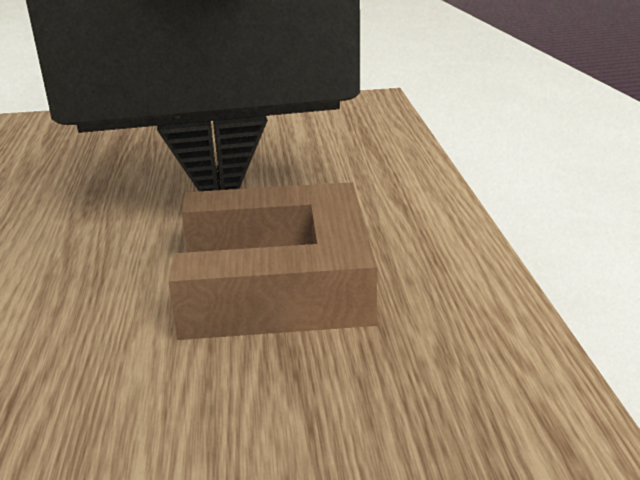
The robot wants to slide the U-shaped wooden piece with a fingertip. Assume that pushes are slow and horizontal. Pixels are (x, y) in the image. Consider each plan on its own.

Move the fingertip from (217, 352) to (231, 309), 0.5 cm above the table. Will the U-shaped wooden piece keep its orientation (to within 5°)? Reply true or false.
false

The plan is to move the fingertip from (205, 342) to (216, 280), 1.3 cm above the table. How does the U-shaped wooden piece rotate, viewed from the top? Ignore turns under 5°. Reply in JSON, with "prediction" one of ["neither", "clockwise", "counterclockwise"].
{"prediction": "clockwise"}

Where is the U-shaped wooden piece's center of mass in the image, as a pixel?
(285, 252)

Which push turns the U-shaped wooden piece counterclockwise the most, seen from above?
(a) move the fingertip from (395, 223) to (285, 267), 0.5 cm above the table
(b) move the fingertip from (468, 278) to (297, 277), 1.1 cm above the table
(a)

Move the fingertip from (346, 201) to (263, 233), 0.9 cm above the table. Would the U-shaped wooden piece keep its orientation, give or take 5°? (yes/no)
no

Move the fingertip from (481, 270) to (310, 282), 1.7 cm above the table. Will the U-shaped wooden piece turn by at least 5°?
Yes.
